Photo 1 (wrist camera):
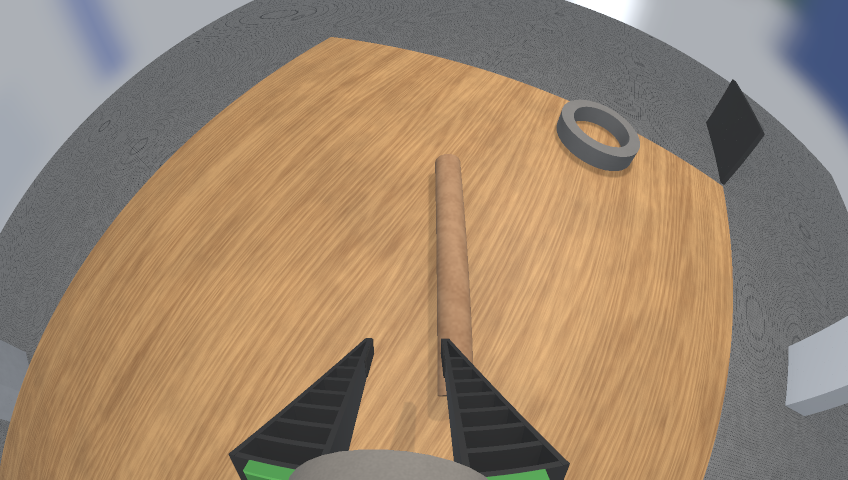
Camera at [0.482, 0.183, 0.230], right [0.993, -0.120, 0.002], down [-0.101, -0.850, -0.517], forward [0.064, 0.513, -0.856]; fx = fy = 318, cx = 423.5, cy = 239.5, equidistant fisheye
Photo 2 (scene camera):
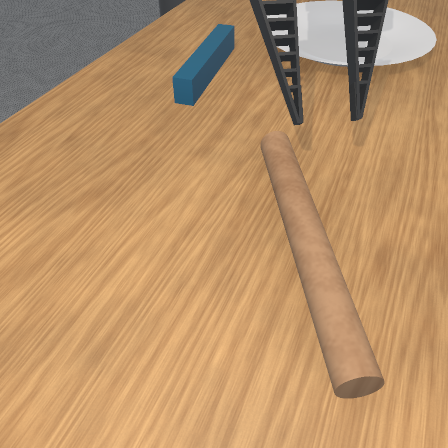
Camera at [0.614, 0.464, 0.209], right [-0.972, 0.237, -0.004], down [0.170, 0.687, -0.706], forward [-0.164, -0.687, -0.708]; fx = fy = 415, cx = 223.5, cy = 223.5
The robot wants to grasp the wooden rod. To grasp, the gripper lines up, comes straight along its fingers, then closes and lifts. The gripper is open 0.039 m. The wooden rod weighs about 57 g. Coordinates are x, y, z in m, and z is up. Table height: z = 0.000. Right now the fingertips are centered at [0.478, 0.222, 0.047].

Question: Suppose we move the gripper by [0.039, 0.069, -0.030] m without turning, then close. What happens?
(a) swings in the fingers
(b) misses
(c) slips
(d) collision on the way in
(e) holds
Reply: e

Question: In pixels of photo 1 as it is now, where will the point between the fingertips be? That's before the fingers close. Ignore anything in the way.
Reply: [451, 259]

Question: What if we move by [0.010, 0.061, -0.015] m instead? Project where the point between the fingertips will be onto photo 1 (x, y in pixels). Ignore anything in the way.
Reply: [414, 263]

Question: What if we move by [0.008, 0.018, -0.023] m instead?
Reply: [417, 325]

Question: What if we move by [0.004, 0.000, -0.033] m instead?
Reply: [415, 355]

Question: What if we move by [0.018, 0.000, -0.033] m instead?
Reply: [435, 353]

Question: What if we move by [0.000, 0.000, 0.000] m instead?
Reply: [407, 346]

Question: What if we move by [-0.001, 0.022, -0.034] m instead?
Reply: [404, 325]

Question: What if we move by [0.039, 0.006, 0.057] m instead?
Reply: [488, 293]

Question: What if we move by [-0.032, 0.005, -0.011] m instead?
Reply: [356, 346]
